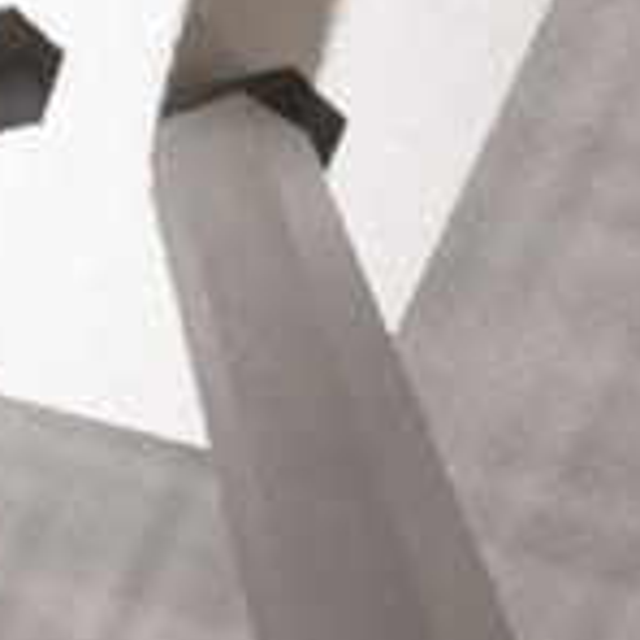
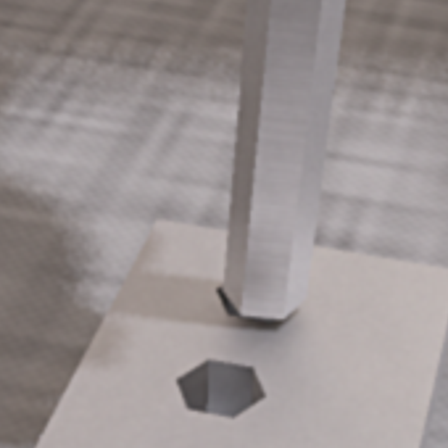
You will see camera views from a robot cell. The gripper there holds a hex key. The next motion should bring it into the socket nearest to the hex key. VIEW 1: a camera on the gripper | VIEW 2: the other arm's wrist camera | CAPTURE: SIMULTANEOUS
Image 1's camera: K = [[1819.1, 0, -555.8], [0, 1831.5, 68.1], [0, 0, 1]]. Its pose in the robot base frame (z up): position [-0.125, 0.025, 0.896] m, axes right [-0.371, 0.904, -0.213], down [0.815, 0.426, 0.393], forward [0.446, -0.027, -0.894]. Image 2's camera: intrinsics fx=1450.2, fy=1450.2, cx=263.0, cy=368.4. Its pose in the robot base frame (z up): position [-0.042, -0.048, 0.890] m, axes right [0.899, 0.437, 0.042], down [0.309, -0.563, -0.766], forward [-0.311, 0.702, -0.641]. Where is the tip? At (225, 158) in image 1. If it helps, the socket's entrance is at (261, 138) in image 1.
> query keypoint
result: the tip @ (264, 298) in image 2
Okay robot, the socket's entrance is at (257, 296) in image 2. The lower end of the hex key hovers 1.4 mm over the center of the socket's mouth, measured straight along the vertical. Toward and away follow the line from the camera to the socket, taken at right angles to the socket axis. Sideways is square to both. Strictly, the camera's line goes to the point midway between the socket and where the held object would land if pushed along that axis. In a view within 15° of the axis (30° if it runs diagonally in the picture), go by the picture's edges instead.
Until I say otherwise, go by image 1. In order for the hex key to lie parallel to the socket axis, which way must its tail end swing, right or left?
Right
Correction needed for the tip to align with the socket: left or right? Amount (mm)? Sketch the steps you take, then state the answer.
Tip at (225, 158), socket at (261, 138)
Gap along the axis ≈ 1.4 mm
Pushed straight in, it lands at (221, 147)
Its miss has a component of 40.2 px left
Scale that way ≈ 18.9 px/mm
Offset = 40.2 / 18.9 = 2.1 mm
Final answer: Right, 2.1 mm
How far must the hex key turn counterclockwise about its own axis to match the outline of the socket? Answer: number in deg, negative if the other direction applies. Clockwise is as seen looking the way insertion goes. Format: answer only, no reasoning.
-10
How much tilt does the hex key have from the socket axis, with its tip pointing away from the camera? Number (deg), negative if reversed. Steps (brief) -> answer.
If it were straight, the hex key would be seen about 27° from end-on
It's seen about 30° from end-on
Its tail end leans 30 - 27 = 3° away from the camera, so its tip points toward the camera
Final answer: -3
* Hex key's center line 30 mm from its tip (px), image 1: (334, 499)
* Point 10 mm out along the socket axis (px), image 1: (297, 221)
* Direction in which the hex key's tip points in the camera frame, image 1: [0.22, -0.43, 0.87]
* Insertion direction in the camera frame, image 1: [0.21, -0.39, 0.89]
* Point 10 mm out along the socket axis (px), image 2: (261, 219)
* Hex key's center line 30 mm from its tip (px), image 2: (291, 43)
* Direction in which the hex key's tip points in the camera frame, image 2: [-0.09, 0.76, 0.65]
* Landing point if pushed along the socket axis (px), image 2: (263, 308)
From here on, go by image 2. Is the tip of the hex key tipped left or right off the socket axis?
Left
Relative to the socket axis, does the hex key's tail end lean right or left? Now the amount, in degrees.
Right, 2°
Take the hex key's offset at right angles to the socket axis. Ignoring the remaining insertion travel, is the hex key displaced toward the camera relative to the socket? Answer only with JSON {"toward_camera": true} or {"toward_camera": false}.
{"toward_camera": true}
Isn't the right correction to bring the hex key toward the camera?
No
